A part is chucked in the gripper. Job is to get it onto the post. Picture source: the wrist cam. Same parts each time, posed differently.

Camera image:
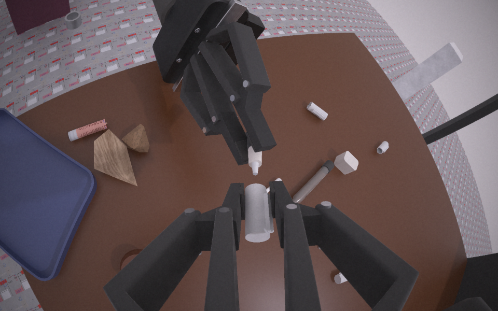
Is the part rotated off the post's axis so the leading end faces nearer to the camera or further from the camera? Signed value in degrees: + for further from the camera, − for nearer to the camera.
+1.7

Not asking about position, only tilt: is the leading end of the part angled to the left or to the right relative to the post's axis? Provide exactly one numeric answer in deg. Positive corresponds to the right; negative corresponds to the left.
-1.5

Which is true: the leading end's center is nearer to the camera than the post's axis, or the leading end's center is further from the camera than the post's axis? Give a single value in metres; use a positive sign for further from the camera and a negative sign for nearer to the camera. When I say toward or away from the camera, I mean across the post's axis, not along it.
+0.002

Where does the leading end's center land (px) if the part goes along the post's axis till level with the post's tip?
(255, 175)

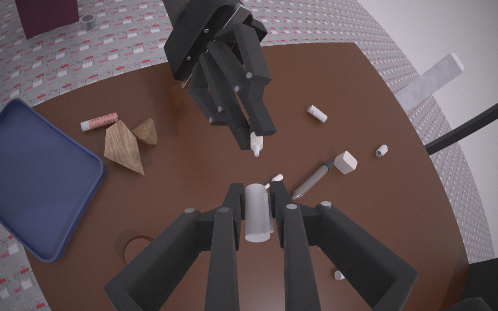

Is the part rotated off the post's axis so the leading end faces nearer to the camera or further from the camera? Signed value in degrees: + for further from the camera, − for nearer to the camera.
-1.6

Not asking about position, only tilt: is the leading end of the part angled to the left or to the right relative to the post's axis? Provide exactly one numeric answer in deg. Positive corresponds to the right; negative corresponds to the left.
-2.6

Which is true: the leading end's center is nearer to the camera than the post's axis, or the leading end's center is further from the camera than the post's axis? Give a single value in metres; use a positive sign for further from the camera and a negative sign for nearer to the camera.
+0.002

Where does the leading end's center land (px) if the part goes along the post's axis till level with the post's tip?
(255, 156)

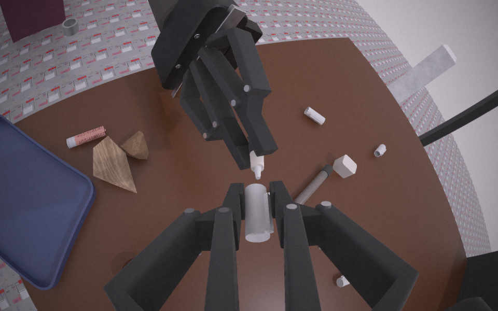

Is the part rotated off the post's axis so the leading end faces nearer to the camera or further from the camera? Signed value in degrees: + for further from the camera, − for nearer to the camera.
-0.4

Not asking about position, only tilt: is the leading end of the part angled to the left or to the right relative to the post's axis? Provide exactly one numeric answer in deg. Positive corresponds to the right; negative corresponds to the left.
-0.1

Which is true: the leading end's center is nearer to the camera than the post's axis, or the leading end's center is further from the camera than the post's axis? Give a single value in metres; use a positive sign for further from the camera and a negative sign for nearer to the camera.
0.000

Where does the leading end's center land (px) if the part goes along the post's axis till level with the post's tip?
(255, 178)

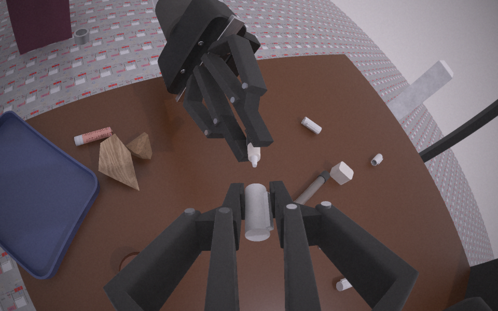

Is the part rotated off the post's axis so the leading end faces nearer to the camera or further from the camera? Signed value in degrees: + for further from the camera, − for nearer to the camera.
0.0

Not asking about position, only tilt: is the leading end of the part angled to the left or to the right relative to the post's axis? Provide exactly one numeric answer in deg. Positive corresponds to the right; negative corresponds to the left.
0.0

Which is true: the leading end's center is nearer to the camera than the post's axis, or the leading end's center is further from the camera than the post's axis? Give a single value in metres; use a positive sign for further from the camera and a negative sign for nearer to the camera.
0.000

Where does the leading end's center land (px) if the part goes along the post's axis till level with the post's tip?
(254, 166)

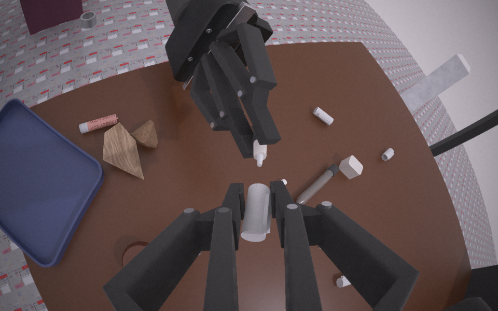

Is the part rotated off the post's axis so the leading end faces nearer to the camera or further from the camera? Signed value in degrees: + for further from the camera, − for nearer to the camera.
+0.9

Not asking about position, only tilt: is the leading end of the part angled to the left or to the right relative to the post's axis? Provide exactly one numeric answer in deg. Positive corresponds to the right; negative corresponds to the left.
+4.2

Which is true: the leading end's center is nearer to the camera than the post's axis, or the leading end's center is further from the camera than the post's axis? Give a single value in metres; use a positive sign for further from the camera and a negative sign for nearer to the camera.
+0.002

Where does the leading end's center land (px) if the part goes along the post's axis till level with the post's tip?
(259, 167)
